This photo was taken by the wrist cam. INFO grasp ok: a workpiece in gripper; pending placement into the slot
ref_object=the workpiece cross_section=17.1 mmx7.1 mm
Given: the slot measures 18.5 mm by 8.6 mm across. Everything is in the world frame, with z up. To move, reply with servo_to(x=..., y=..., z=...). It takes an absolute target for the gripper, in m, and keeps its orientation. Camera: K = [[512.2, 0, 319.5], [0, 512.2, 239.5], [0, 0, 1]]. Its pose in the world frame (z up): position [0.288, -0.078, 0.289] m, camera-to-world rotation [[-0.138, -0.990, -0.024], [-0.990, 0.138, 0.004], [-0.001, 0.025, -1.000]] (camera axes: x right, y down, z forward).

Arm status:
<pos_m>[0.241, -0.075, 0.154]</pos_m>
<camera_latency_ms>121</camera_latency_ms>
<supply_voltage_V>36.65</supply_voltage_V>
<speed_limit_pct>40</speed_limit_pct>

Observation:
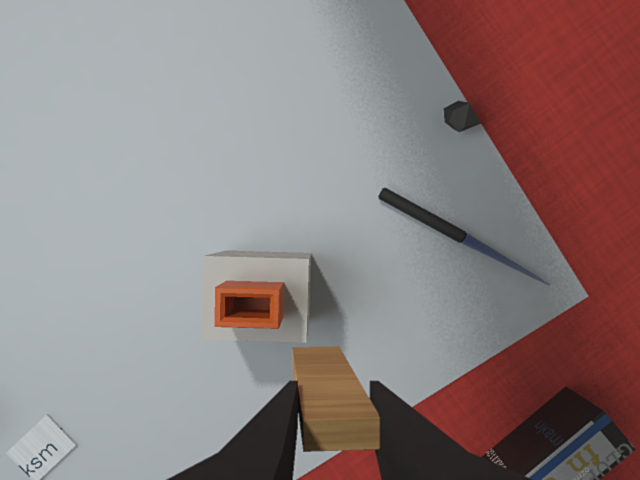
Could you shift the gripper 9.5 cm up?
servo_to(x=0.241, y=-0.075, z=0.249)

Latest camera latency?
121 ms
